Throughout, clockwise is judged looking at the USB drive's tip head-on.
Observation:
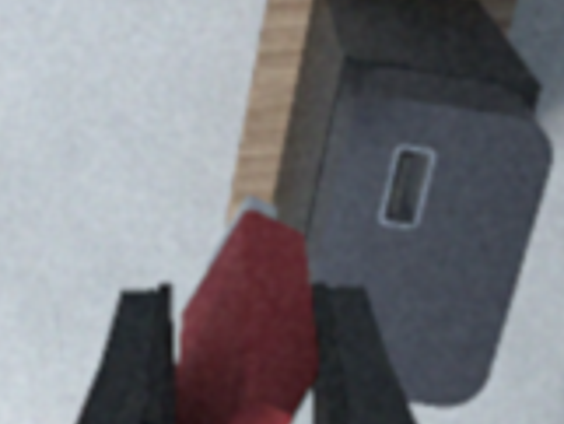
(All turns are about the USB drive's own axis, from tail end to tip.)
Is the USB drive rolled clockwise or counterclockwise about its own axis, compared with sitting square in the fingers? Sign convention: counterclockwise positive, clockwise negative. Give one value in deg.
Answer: +30
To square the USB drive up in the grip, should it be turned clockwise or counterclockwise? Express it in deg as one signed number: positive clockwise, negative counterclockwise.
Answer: +30
